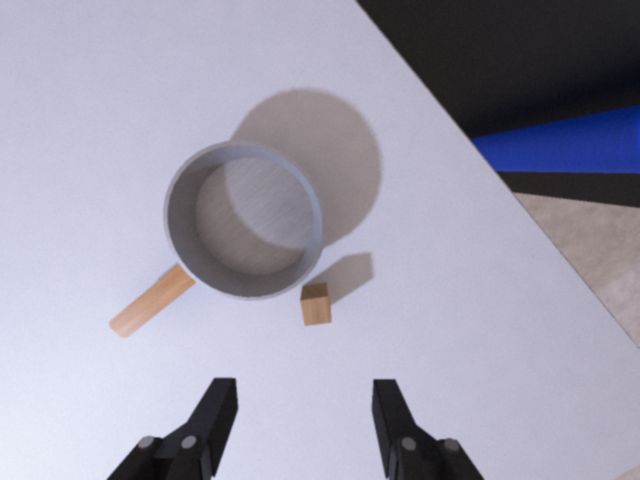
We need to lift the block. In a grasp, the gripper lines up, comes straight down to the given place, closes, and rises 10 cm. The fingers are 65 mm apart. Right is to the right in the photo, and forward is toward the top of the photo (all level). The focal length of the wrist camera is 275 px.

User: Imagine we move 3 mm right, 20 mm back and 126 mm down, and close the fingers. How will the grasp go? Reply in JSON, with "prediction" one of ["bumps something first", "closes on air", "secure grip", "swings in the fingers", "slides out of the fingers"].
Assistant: {"prediction": "secure grip"}
